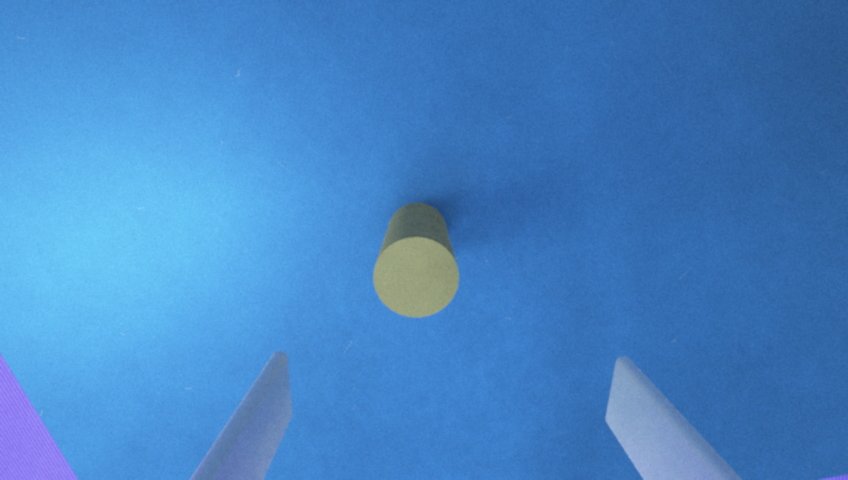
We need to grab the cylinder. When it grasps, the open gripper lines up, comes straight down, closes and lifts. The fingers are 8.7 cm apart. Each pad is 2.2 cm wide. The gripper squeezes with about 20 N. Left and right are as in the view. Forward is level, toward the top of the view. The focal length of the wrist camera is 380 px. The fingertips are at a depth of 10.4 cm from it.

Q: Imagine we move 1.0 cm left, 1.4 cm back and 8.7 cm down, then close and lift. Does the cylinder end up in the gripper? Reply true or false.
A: false

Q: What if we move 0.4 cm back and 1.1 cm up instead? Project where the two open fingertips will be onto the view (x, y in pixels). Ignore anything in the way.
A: (277, 427) and (629, 432)

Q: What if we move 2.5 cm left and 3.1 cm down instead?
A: (247, 328) and (494, 332)

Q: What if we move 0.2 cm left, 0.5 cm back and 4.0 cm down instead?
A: (320, 329) and (550, 333)
